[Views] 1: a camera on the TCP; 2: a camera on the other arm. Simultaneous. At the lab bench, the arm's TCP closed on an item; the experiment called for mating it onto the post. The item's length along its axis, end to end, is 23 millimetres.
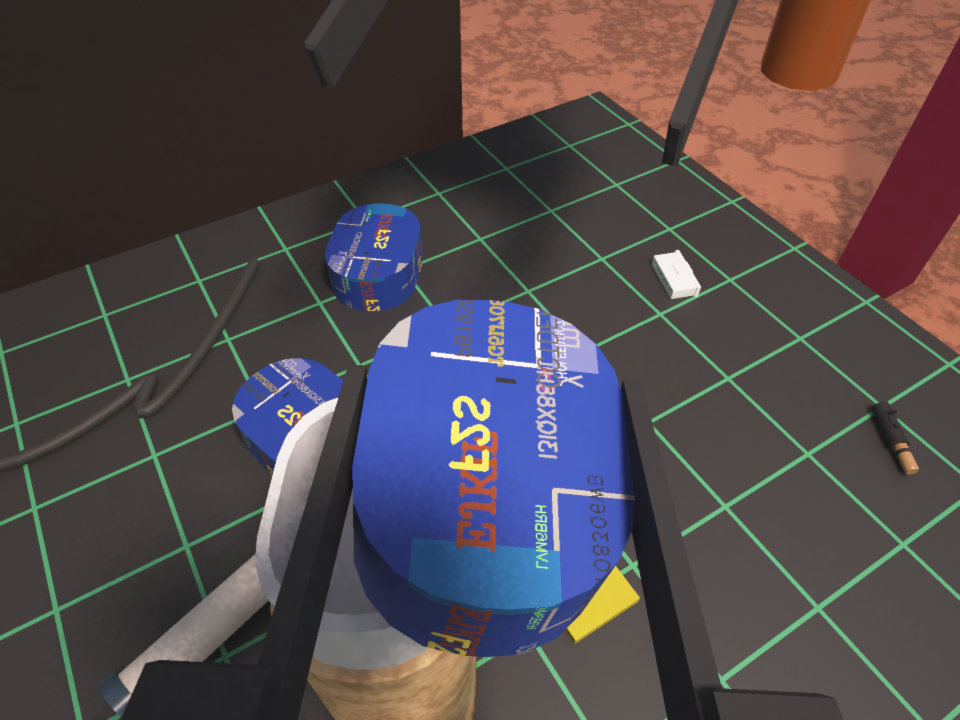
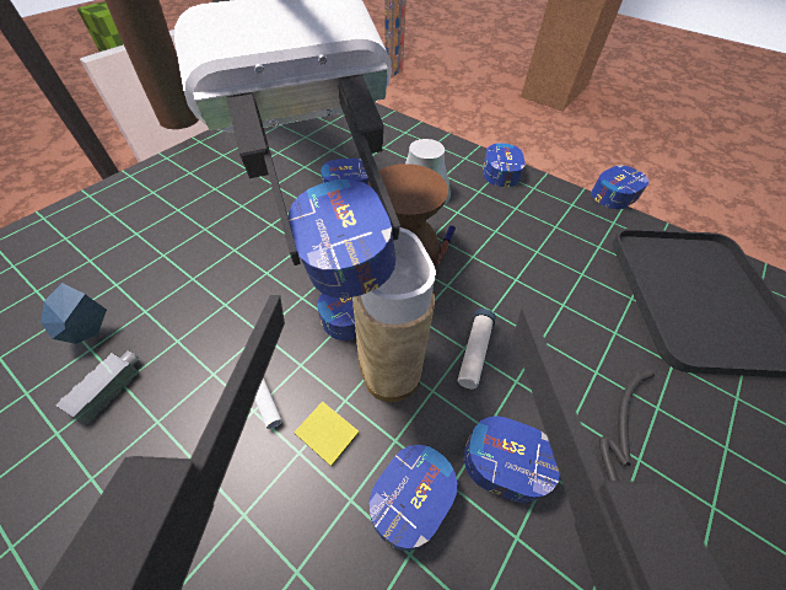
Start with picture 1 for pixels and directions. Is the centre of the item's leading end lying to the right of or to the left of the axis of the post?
right
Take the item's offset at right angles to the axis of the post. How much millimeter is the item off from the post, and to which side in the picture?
23.0 mm to the right
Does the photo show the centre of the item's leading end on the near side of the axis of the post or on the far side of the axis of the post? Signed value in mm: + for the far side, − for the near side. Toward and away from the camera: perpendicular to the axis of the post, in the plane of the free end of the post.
-9.1
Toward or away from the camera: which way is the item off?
Toward the camera
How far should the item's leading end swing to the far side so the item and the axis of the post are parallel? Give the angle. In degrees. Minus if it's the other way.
-1
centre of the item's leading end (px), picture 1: [479, 494]
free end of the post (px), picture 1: [363, 497]
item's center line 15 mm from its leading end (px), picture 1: [490, 453]
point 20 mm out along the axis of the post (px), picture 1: [350, 446]
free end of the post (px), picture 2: [392, 259]
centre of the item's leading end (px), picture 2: [347, 251]
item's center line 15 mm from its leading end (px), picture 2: [341, 231]
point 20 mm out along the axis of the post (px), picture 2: [394, 233]
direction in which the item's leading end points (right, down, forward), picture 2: [0.10, 0.56, 0.82]
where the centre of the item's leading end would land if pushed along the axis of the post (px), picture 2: [348, 264]
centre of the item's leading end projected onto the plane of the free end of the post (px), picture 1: [479, 519]
